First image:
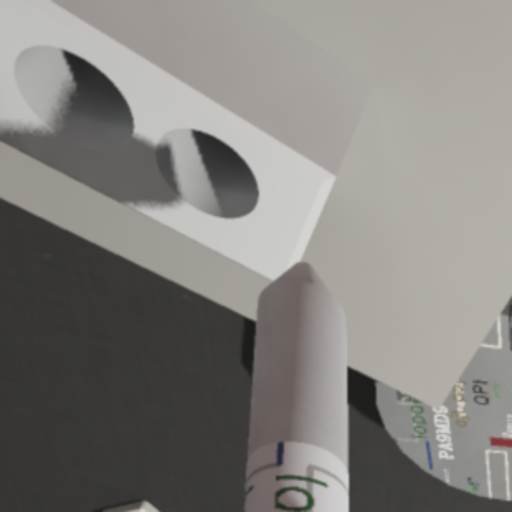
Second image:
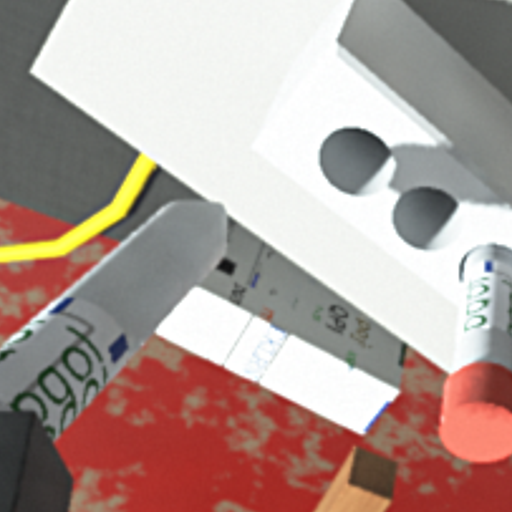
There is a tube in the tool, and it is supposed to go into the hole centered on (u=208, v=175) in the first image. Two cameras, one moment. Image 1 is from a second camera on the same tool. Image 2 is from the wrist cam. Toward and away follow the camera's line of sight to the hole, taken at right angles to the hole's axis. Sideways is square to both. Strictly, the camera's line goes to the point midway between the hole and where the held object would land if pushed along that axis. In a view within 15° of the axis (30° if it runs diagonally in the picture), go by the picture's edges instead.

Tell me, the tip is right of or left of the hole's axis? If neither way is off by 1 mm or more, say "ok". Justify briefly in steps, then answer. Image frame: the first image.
Tip at (304, 269), hole at (208, 175)
Gap along the axis ≈ 29.8 mm
Pushed straight in, it lands at (335, 192)
Its miss has a component of 121.5 px right
Scale that way ≈ 6.32 px/mm
Offset = 121.5 / 6.32 = 19.2 mm
Answer: Right
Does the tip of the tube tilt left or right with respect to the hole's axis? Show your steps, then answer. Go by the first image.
Tip at (304, 269)
50 mm back along its center line: (299, 468)
If it were straight, that would be at (233, 445)
The difference has a component of 69.2 px right
At about 7.67 px/mm, that's 69.2 / 7.67 = 9.0 mm
Its back end leans asin(9.0 / 50) = 10° that way, so its tip points left
Answer: Left
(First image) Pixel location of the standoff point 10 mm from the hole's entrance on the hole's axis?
(194, 199)
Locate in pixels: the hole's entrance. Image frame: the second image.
(355, 162)
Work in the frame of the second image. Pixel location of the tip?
(218, 209)
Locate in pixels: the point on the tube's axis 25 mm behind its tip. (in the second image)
(161, 264)
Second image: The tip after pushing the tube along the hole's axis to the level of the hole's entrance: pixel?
(252, 140)
